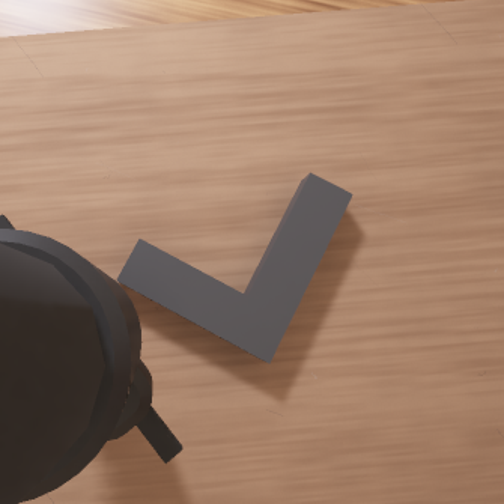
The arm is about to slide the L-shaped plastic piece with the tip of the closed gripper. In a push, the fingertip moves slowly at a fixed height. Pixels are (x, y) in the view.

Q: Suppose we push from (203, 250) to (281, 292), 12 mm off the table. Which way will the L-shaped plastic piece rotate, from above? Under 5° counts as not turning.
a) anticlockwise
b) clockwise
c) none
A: c
